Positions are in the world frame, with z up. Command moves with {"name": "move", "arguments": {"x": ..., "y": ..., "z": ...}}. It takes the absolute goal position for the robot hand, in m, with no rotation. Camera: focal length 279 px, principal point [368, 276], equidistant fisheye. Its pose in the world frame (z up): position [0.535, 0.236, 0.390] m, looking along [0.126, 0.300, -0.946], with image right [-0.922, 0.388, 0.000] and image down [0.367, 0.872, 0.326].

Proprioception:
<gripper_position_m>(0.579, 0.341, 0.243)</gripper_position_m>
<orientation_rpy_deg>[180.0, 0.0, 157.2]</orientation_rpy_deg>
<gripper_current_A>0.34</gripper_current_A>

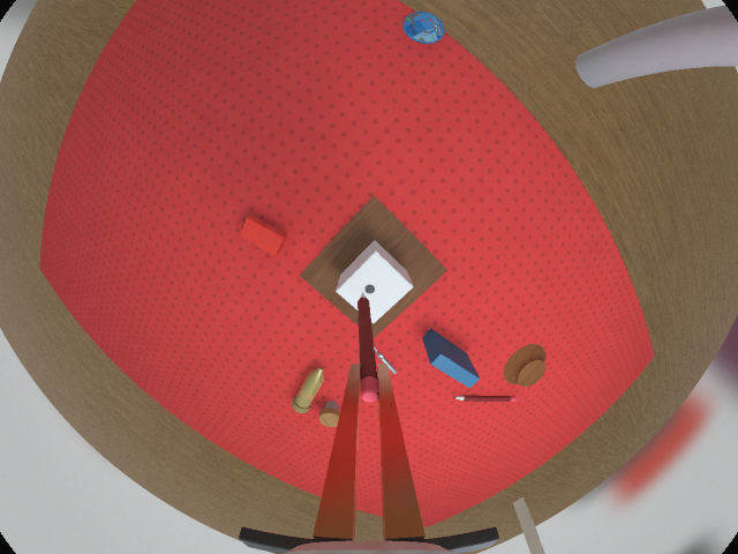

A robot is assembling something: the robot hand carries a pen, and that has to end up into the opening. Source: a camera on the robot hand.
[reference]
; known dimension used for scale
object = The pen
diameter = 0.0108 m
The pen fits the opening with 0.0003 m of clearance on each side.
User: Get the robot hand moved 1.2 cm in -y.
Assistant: {"name": "move", "arguments": {"x": 0.579, "y": 0.329, "z": 0.243}}
